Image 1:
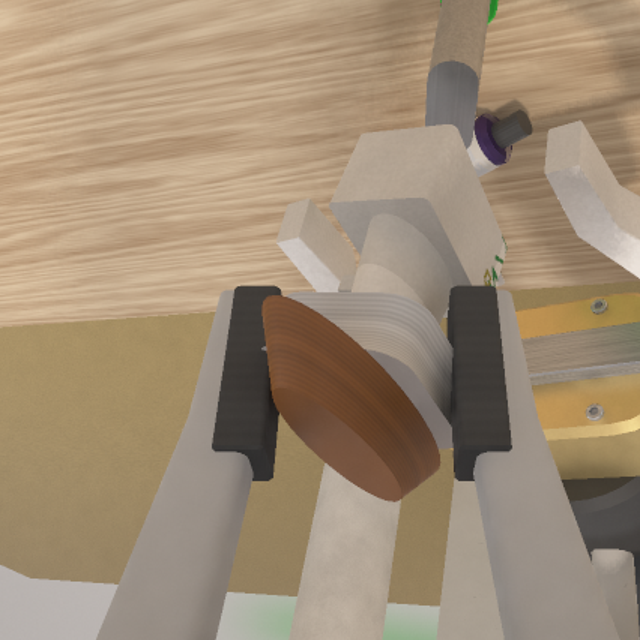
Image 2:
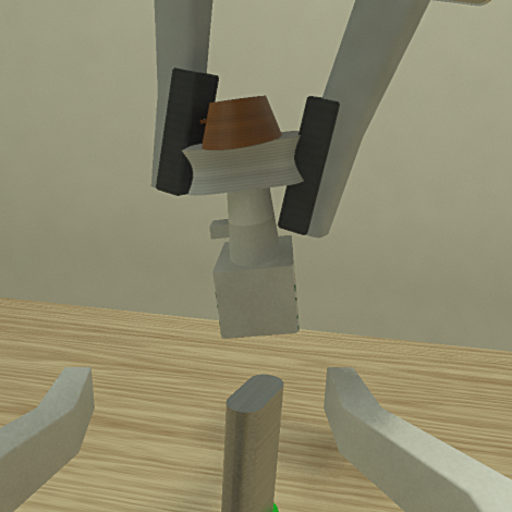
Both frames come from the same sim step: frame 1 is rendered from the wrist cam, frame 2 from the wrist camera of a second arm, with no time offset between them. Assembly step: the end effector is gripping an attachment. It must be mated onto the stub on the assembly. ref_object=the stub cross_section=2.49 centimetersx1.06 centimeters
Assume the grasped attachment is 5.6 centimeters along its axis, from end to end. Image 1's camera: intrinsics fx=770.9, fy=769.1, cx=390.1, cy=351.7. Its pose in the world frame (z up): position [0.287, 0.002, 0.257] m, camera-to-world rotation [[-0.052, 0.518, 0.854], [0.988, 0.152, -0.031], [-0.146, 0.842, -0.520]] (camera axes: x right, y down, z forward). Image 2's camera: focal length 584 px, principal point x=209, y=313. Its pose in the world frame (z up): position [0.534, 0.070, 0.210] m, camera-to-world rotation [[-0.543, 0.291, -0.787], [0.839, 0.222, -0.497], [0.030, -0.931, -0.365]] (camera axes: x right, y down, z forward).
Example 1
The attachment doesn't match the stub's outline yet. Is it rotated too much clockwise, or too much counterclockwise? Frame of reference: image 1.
It's rotated too much counterclockwise.
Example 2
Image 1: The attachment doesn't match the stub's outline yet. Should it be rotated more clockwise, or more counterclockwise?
It should be rotated more clockwise.
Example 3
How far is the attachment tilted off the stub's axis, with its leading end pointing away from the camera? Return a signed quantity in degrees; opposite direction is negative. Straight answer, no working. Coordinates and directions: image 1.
-3
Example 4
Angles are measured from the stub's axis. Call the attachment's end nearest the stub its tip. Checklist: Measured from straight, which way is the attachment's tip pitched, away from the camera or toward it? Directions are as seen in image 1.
The tip is pitched 3° toward the camera.
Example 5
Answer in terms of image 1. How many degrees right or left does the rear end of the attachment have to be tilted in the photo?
9° right.
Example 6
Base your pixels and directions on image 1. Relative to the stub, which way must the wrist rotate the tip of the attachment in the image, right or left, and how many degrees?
Left, 9 degrees
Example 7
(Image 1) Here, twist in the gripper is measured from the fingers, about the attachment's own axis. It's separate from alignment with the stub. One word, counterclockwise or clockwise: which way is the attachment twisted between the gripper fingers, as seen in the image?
counterclockwise
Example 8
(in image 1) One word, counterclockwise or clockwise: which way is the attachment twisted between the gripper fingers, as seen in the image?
counterclockwise
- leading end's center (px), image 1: x=437, y=194
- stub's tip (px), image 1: x=450, y=110
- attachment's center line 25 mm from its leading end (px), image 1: x=399, y=297
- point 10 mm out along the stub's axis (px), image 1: x=445, y=143
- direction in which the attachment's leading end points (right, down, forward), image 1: [0.30, -0.83, 0.46]
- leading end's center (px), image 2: x=262, y=313
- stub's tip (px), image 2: x=255, y=392
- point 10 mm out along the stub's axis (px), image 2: x=258, y=361
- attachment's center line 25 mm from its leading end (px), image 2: x=252, y=224
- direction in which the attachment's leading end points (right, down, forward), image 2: [0.13, 0.94, 0.32]
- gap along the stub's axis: 24.5 mm
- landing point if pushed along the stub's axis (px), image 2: x=256, y=391
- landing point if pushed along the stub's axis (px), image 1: x=451, y=109
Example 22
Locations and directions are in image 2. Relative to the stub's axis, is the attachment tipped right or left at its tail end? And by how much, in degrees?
10 degrees left
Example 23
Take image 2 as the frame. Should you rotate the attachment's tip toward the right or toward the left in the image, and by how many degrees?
Toward the left, 10°
